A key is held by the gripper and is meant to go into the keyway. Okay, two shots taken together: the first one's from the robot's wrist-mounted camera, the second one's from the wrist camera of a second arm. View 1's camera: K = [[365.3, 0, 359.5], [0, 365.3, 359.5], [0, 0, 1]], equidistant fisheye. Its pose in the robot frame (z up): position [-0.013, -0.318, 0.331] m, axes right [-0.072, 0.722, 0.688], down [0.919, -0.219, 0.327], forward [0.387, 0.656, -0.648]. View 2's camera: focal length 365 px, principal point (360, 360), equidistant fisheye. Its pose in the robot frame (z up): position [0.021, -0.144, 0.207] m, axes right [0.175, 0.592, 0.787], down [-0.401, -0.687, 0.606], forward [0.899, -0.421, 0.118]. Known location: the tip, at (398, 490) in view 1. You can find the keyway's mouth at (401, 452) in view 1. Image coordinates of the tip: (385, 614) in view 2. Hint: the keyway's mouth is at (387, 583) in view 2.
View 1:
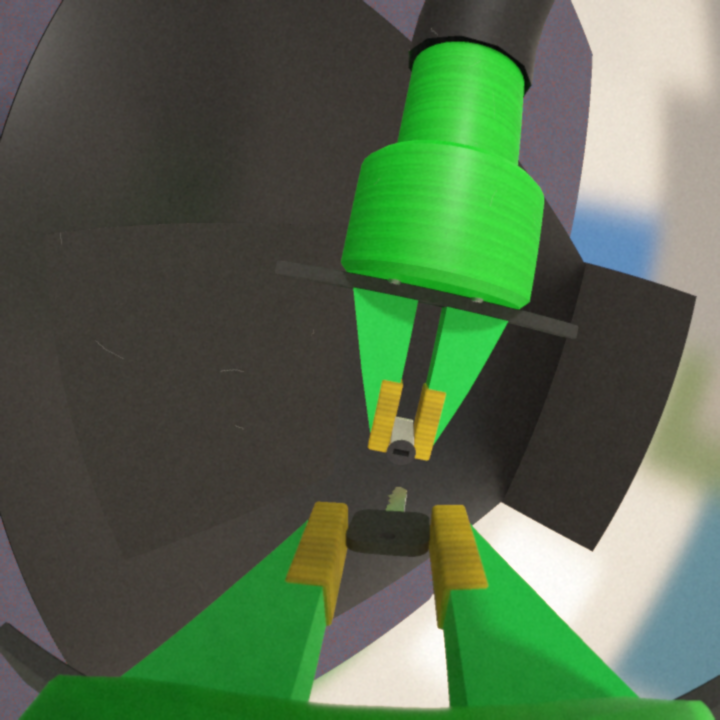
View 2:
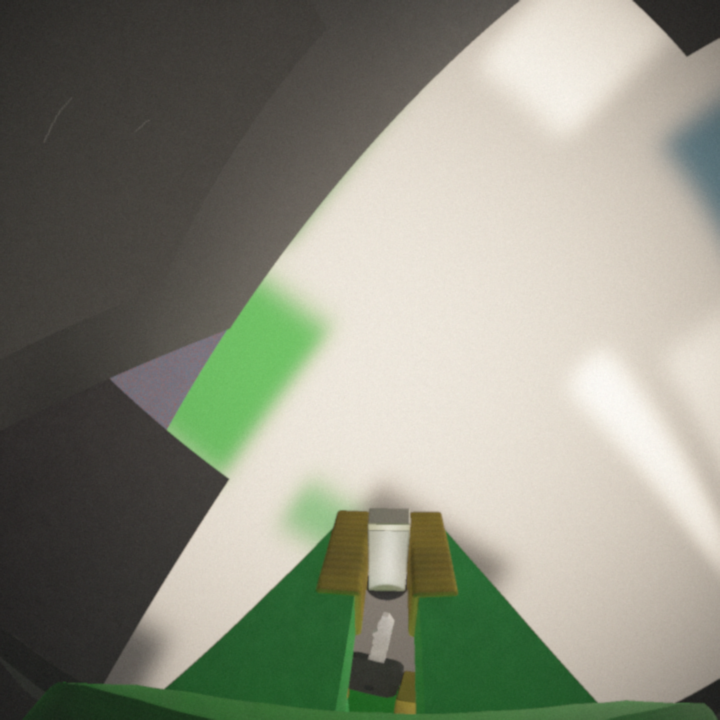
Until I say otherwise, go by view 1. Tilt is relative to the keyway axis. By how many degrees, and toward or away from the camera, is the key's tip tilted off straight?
18 degrees, away from the camera.
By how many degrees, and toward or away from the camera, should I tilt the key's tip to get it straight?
18 degrees, toward the camera.
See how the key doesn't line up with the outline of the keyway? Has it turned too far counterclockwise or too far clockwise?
counterclockwise
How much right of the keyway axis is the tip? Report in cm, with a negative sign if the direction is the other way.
-0.1
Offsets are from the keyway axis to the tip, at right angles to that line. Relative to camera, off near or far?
Far
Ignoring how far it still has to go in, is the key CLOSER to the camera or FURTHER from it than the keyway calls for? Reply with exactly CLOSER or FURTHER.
FURTHER
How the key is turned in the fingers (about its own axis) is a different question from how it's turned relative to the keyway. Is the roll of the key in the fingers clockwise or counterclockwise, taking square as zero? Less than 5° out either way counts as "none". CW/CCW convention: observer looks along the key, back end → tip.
none
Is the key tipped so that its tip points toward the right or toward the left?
Its tip points toward the right.
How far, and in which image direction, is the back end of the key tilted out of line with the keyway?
3° to the left
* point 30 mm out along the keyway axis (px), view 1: (399, 497)
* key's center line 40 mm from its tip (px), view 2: (370, 683)
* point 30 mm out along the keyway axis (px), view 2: (384, 632)
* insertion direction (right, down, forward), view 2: [-0.02, -0.95, -0.31]
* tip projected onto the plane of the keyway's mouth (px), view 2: (387, 575)
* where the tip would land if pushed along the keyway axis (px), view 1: (399, 458)
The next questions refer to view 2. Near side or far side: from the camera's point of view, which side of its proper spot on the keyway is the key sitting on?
Far side
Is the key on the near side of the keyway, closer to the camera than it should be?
No
